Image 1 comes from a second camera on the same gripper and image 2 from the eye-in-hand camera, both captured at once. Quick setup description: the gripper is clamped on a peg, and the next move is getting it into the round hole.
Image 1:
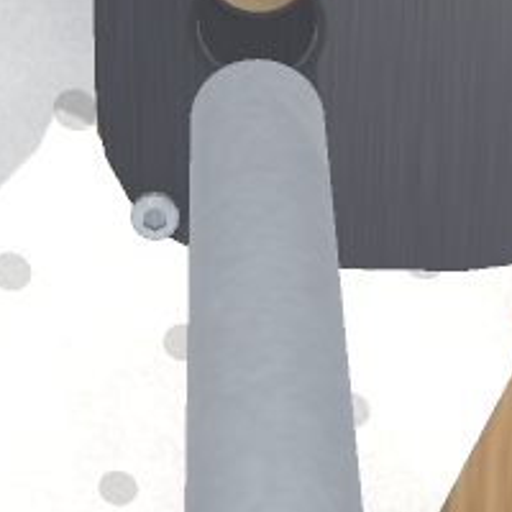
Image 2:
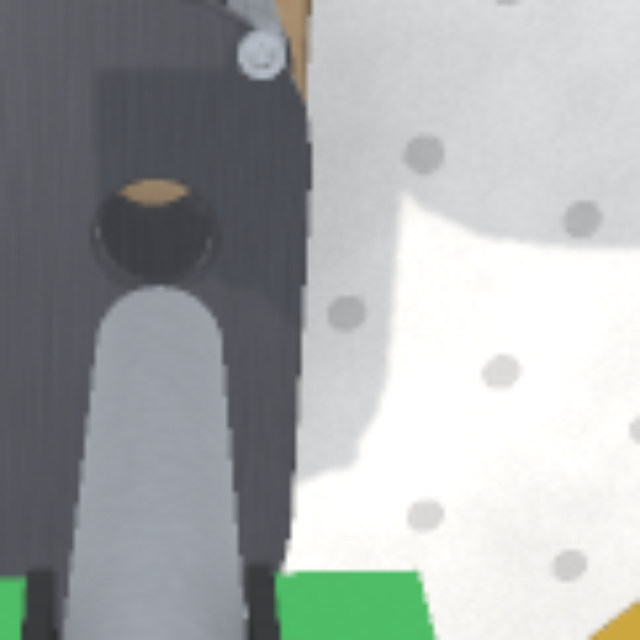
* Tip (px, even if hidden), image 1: (257, 117)
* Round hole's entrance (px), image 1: (257, 27)
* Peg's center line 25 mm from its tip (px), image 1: (263, 269)
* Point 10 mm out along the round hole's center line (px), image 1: (257, 60)
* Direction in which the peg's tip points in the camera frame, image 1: [-0.10, -0.58, 0.81]
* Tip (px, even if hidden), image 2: (159, 345)
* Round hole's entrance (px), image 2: (155, 237)
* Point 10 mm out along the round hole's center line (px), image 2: (157, 274)
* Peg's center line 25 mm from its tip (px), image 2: (158, 437)
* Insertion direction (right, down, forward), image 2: [-0.08, -0.47, 0.88]
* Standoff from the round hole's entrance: 26.3 mm
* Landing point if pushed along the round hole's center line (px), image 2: (155, 238)
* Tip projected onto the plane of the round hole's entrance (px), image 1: (257, 26)

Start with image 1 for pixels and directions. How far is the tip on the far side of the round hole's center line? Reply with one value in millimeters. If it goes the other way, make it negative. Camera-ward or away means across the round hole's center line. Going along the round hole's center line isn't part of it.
-0.1

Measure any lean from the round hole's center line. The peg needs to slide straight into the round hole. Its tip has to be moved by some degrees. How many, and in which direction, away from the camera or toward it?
7 degrees, away from the camera.

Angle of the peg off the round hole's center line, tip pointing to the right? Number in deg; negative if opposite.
-1
